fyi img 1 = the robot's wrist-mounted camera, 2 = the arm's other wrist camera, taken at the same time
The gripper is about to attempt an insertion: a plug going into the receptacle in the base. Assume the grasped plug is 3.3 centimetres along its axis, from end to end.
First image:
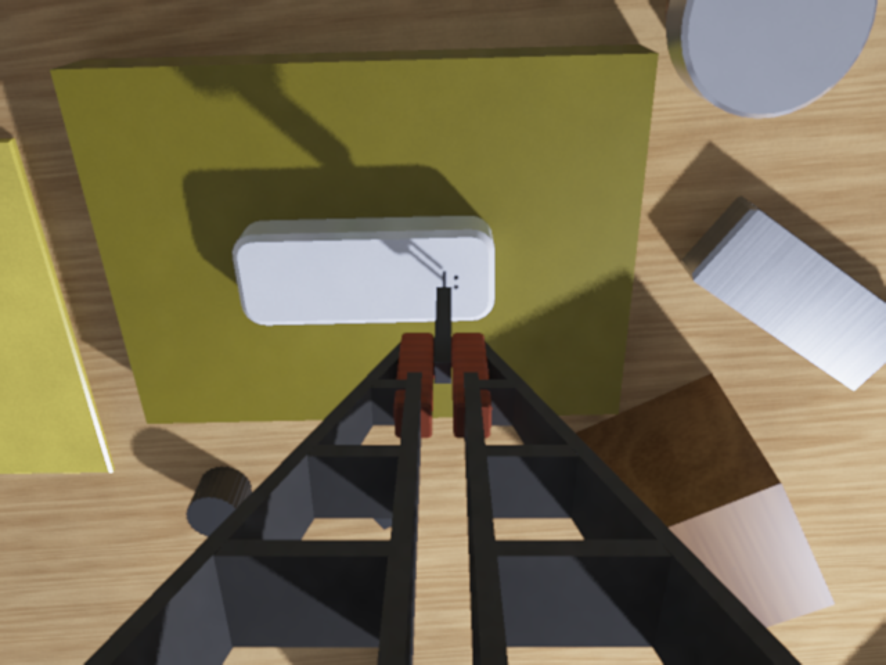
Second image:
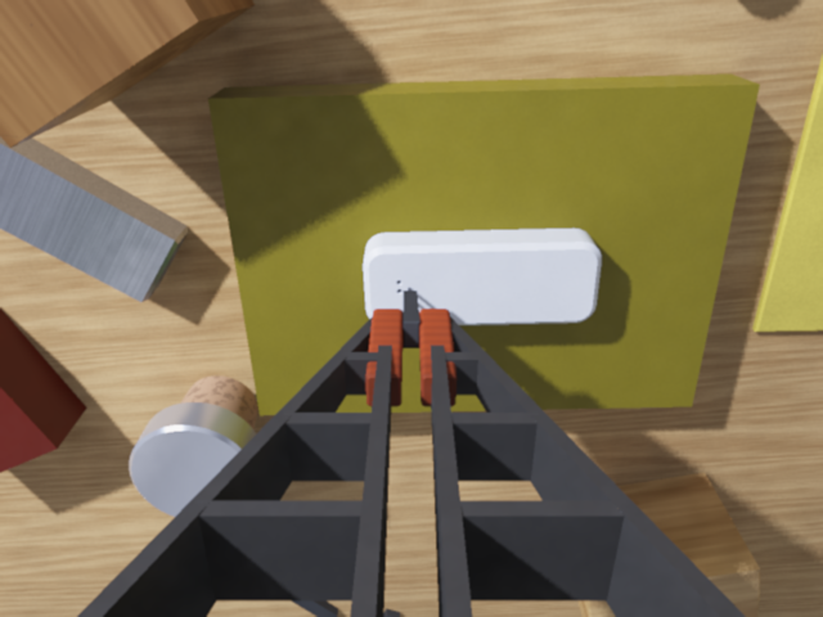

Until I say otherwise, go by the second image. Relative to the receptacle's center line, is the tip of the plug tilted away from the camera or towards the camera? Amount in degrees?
11° away
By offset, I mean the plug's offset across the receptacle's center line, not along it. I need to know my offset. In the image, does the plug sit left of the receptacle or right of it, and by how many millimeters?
Right of it, 3 mm
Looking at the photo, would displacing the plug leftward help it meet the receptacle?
Yes
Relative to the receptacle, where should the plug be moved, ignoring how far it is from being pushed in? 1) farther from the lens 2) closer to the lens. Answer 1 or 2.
2
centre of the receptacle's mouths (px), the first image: (455, 282)
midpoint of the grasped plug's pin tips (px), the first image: (444, 276)
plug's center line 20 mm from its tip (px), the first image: (443, 331)
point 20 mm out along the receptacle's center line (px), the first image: (457, 322)
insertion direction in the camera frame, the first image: [0.00, -0.47, 0.88]
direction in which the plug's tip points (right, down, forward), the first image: [0.02, -0.64, 0.77]
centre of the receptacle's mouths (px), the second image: (399, 287)
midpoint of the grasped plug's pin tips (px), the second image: (409, 293)
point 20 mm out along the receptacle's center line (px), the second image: (398, 325)
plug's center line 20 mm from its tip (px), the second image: (410, 316)
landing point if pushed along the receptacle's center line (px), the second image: (409, 292)
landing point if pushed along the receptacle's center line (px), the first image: (444, 275)
